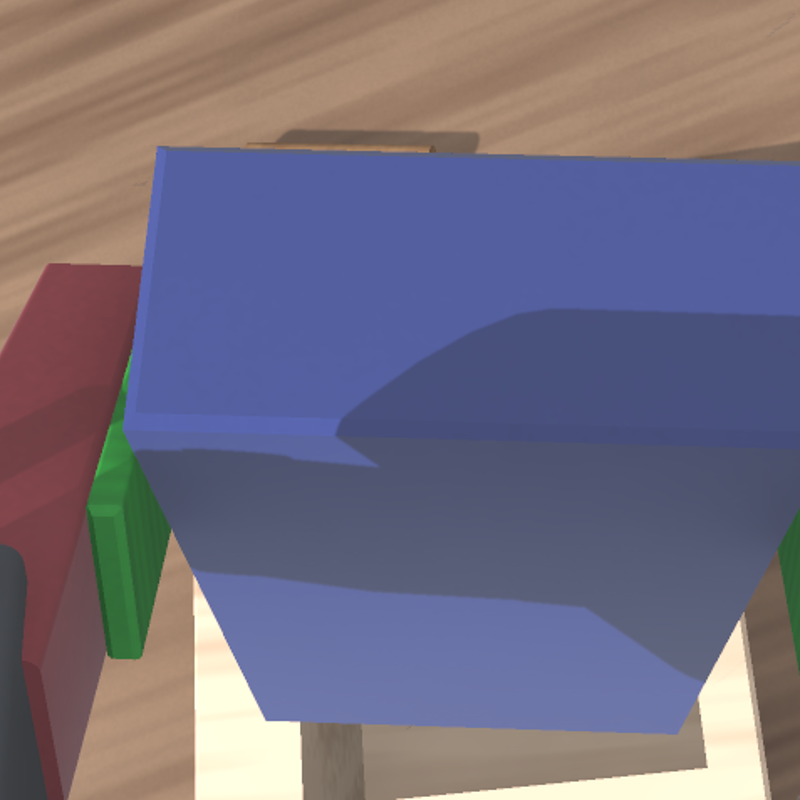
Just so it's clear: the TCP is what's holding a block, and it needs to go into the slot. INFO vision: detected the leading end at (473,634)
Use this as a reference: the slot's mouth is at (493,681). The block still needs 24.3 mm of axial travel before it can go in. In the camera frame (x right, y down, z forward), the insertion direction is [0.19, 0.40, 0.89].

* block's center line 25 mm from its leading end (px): (474,566)
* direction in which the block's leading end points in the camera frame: [0.02, 0.43, 0.90]
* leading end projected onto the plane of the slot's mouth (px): (508,681)
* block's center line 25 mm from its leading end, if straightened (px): (427,573)
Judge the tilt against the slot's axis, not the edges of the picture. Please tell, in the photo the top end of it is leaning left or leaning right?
right
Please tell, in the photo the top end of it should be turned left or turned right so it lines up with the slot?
left
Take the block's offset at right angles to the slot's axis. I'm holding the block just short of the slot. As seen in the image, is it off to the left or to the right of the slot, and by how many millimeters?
To the right, 1.8 mm
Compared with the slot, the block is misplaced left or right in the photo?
Right
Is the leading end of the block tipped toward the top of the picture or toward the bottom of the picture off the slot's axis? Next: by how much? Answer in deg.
1° down
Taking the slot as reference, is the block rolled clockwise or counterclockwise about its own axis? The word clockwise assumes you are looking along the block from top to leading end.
clockwise
